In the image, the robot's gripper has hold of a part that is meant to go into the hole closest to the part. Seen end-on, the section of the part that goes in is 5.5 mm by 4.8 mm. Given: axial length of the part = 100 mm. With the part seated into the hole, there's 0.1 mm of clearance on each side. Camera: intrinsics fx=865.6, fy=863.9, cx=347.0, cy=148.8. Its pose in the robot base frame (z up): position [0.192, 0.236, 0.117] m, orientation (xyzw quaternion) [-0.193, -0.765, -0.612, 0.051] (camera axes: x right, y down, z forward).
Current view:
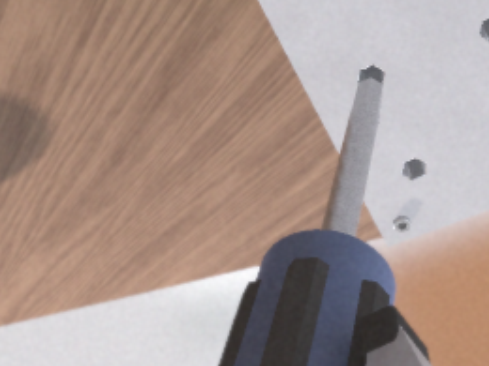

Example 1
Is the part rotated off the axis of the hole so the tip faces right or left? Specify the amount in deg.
right, 12°
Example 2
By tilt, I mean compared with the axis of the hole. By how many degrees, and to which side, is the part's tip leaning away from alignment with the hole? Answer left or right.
12 degrees, right
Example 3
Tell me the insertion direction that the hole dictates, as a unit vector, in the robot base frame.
[0.00, 0.67, -0.74]
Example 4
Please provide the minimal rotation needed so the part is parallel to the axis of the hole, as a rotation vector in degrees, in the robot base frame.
[-5, -8, -7]
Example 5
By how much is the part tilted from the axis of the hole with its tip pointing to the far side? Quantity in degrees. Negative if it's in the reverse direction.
+3
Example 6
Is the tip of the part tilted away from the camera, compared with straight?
Yes
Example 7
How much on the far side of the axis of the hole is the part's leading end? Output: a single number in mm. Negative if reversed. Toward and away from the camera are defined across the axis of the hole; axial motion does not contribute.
-2.7
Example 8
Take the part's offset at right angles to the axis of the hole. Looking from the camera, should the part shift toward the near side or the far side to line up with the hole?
Far side
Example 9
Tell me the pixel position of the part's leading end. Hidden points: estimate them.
x=370, y=89
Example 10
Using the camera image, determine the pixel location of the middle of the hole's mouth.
x=371, y=77
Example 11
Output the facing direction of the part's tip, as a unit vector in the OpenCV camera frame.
[0.13, -0.55, 0.82]
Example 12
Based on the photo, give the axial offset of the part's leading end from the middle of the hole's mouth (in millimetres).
8.8 mm
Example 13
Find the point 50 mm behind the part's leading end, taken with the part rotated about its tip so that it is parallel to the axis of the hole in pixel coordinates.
x=404, y=261
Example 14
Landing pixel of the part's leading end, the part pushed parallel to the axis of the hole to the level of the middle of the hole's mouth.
x=366, y=67
